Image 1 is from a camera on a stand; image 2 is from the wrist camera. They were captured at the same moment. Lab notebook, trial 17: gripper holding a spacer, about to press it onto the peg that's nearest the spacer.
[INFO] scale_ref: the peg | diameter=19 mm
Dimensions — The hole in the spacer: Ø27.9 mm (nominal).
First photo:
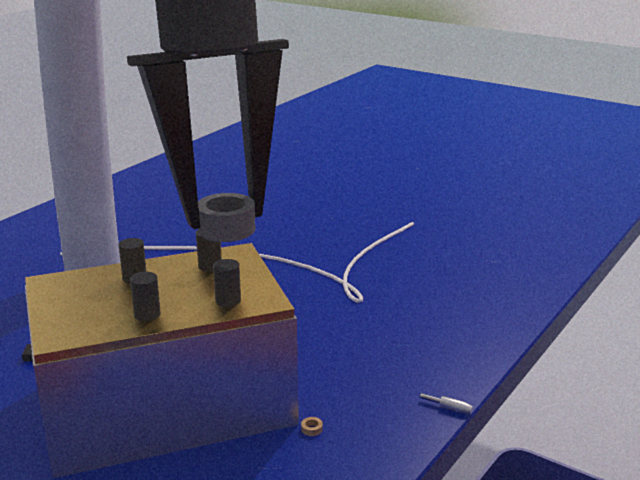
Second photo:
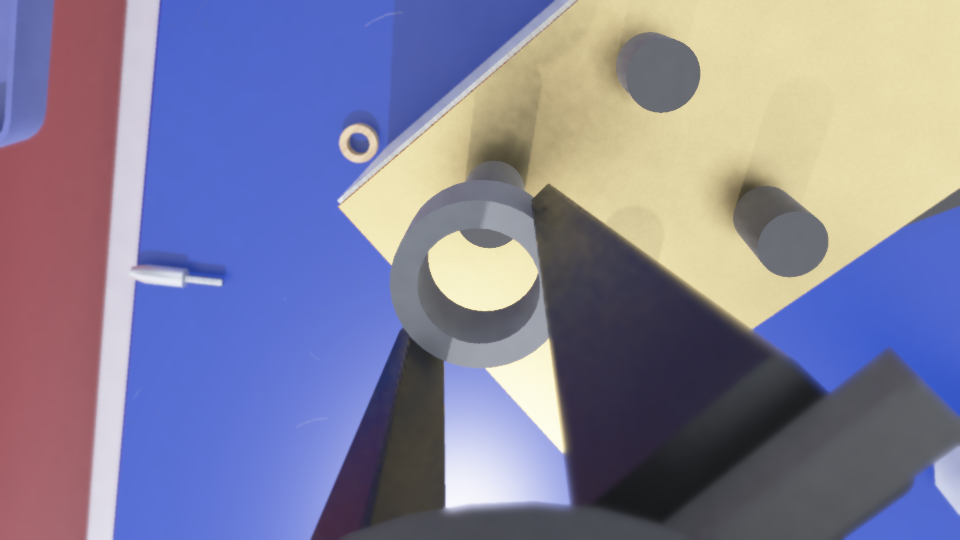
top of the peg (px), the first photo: [226, 264]
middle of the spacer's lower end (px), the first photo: [226, 229]
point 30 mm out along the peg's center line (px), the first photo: [224, 226]
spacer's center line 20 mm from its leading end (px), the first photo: [225, 204]
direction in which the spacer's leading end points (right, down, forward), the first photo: [0.00, 0.90, 0.43]
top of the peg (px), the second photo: [489, 216]
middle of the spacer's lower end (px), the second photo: [483, 259]
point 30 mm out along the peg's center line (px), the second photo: [482, 249]
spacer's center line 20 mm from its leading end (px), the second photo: [478, 287]
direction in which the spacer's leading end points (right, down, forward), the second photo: [0.07, -0.32, 0.94]
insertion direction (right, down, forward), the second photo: [0.07, -0.32, 0.94]
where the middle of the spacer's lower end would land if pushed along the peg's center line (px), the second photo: [489, 229]
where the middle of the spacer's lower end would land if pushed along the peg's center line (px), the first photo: [228, 262]

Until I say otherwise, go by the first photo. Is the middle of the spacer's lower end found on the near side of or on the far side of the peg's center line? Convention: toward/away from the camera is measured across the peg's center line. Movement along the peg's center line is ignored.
far side

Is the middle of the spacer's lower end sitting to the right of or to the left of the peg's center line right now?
right

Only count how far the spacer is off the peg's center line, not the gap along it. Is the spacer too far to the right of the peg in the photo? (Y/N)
Y

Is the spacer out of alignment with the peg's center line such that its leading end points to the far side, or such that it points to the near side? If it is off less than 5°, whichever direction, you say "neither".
neither
